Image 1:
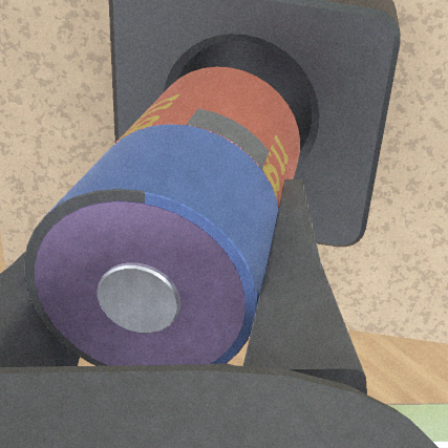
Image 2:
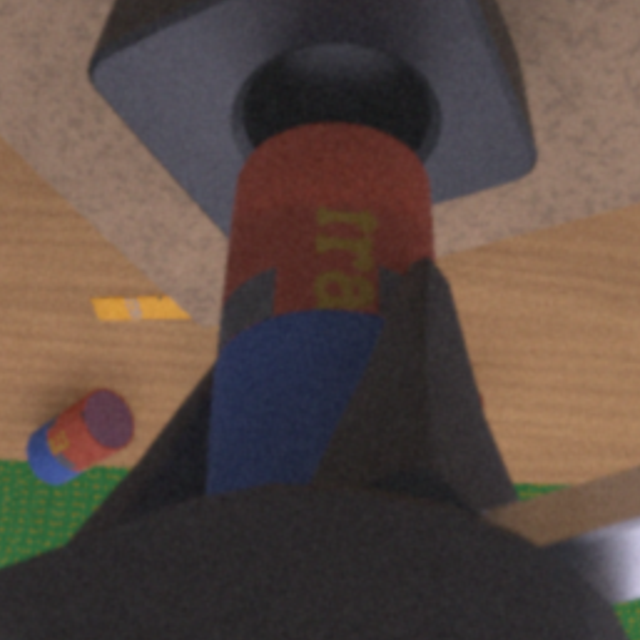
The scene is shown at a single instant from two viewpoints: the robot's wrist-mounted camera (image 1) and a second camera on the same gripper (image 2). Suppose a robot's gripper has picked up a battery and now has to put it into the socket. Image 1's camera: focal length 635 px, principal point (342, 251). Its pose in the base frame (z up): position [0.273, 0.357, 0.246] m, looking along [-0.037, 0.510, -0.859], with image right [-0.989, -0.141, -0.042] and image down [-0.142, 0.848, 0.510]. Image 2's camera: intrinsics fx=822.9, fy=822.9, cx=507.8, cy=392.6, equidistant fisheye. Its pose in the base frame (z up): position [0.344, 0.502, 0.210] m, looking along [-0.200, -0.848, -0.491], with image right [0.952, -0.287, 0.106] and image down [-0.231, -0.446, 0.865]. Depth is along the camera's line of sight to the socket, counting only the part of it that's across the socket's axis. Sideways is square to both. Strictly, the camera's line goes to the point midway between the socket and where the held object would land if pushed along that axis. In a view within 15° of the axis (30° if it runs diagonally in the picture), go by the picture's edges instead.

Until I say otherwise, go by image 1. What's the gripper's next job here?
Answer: It's lined up and straight, so push it straight in.
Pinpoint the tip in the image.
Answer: (226, 140)
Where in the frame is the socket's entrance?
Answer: (241, 115)
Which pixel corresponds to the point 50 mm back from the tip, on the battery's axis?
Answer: (162, 256)
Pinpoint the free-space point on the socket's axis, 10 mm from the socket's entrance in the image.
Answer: (233, 128)
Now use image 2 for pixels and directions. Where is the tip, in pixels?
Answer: (333, 194)
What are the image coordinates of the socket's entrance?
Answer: (335, 126)
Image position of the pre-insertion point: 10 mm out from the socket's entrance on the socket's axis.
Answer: (334, 163)
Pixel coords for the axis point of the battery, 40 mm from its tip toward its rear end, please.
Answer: (329, 402)
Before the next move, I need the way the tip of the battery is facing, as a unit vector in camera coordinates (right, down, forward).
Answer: [-0.11, -0.86, 0.49]
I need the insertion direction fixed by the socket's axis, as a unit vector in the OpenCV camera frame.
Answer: [-0.11, -0.86, 0.49]
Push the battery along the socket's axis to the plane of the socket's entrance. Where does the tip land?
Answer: (336, 126)
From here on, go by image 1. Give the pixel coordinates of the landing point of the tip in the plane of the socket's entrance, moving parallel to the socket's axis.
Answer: (240, 115)
